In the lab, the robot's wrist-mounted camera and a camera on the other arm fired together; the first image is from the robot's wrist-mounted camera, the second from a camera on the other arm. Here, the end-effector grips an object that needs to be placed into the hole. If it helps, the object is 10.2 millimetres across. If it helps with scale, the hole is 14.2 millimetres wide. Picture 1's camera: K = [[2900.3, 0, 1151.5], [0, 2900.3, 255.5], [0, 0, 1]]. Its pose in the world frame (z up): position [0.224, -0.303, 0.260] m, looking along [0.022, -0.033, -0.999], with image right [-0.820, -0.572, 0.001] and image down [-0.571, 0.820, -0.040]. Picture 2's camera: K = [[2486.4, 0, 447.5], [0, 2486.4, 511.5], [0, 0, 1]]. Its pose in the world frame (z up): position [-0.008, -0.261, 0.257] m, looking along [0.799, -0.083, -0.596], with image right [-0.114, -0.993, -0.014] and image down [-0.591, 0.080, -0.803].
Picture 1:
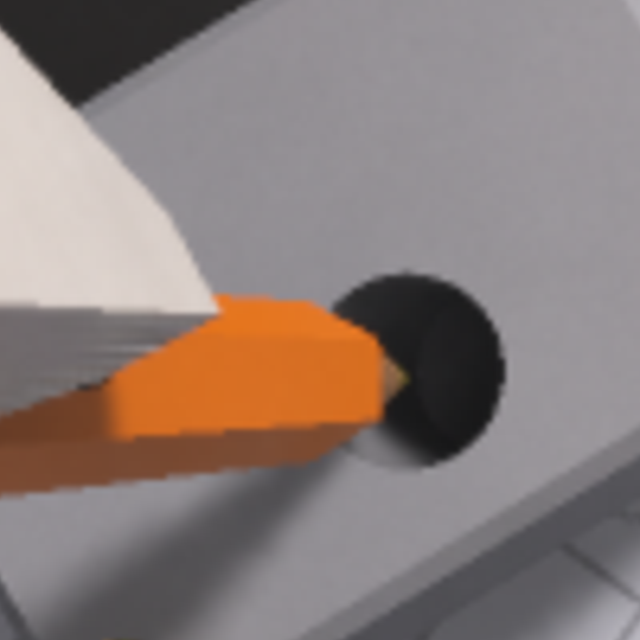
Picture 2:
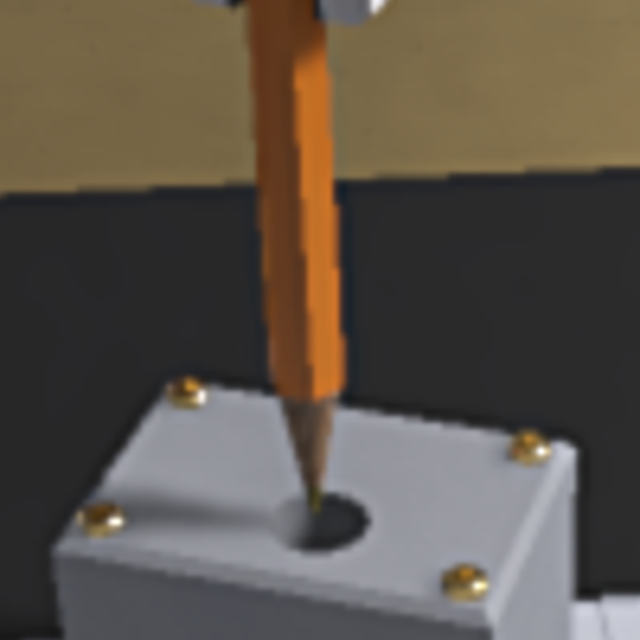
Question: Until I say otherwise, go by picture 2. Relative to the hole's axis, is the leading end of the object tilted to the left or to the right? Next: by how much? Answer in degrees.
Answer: 0°
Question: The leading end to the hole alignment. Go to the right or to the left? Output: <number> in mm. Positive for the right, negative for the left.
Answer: 0
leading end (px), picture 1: (399, 379)
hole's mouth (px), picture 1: (406, 371)
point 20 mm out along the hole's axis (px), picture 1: (327, 371)
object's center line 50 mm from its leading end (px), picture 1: (161, 384)
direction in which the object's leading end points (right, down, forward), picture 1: [0.00, 0.04, 1.00]
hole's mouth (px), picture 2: (318, 522)
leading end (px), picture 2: (314, 513)
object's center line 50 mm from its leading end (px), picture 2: (295, 195)
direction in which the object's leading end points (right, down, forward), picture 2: [0.02, 0.80, 0.60]
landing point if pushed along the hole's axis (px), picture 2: (315, 524)
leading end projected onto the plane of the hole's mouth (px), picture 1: (406, 379)
